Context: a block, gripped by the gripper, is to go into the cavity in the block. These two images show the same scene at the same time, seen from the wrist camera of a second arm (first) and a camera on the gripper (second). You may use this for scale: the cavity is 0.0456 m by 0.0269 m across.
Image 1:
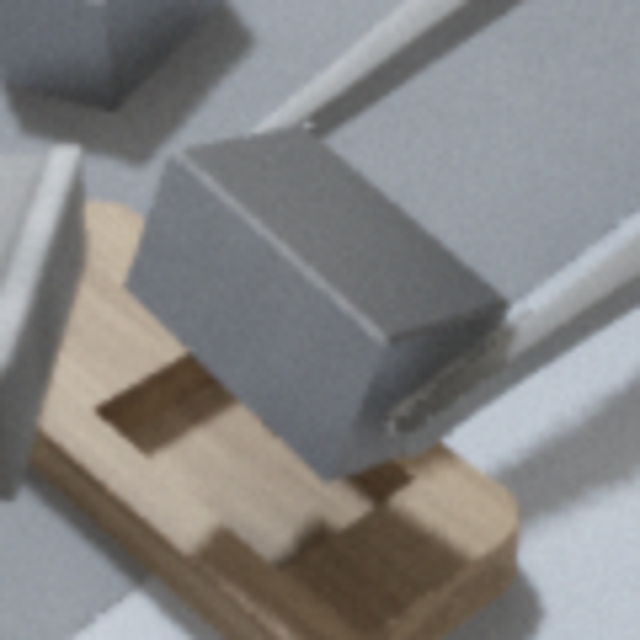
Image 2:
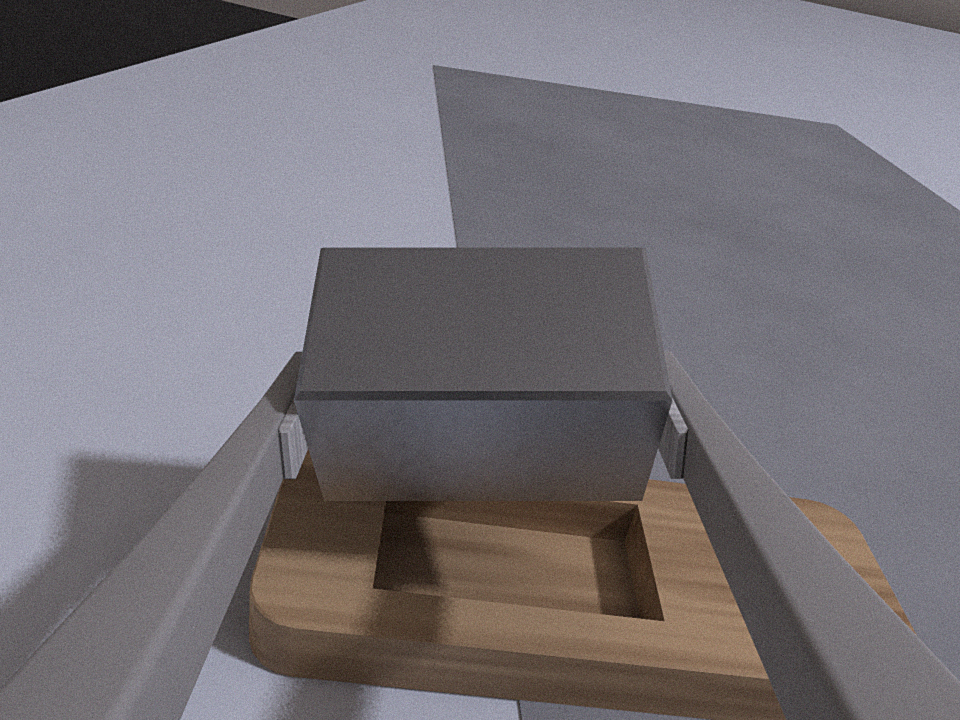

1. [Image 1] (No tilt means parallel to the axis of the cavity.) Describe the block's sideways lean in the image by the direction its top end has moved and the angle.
Right, 20°

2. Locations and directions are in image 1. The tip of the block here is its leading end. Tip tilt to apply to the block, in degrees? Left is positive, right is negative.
-20°

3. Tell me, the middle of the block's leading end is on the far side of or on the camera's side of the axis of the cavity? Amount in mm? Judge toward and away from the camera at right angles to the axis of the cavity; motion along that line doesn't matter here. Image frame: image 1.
8 mm to the camera's side

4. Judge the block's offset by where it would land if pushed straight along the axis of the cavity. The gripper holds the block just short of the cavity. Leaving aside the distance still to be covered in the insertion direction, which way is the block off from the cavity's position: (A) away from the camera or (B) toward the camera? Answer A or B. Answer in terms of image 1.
B

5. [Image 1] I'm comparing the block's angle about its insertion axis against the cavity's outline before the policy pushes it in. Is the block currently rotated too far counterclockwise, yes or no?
Yes.

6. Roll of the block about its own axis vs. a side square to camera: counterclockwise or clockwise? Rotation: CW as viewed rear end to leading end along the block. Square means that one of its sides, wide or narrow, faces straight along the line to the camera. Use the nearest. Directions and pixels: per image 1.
clockwise

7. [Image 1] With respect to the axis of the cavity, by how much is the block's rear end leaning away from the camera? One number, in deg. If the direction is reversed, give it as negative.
5

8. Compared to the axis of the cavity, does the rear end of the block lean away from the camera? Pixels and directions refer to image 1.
yes
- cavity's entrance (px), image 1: (250, 443)
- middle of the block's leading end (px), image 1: (284, 365)
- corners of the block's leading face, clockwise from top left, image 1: (128, 293), (249, 260), (442, 437), (324, 483)
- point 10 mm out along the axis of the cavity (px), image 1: (247, 395)
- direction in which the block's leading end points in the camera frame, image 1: [-0.33, 0.80, 0.50]
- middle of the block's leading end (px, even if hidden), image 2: (483, 427)
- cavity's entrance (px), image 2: (517, 542)
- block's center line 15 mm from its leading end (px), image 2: (483, 365)
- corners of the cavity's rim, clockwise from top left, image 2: (389, 473), (637, 504), (664, 621), (372, 588)
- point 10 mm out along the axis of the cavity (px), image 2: (529, 497)
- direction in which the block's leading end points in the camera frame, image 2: [0.00, 0.62, 0.78]
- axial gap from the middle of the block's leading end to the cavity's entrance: 23 mm
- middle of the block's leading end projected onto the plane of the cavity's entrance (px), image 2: (461, 535)
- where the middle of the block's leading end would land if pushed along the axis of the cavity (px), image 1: (290, 476)
